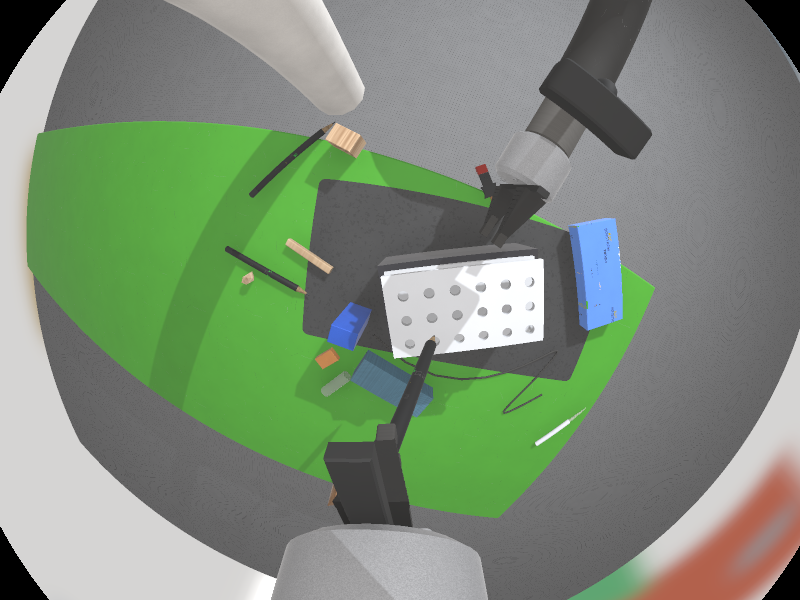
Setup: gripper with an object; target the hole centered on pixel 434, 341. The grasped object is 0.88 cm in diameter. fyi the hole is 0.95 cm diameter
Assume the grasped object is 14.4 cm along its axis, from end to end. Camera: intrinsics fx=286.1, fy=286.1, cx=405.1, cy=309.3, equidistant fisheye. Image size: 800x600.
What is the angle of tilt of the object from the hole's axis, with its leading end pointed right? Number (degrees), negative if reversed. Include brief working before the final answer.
Leading end at (434, 335)
50 mm back along its center line: (422, 365)
If it were straight, that would be at (436, 364)
The difference has a component of 14.1 px left
At about 1.52 px/mm, that's 14.1 / 1.52 = 9.3 mm
Its back end leans asin(9.3 / 50) = 11° that way, so its leading end points right
Answer: 11
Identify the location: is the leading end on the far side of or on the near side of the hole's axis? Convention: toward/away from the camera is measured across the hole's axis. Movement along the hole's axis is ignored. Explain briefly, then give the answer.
Leading end at (434, 335), hole at (434, 341)
Gap along the axis ≈ 22.1 mm
Pushed straight in, it lands at (433, 325)
Its miss has a component of 15.6 px to the near side
Scale that way ≈ 1.03 px/mm
Offset = 15.6 / 1.03 = 15.1 mm
Answer: near side
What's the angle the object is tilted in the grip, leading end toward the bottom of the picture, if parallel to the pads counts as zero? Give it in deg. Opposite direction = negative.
0
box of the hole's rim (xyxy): [429, 336, 439, 346]
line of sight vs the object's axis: 25 degrees
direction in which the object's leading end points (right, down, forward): [0.24, -0.31, 0.92]
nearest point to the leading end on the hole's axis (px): (435, 352)
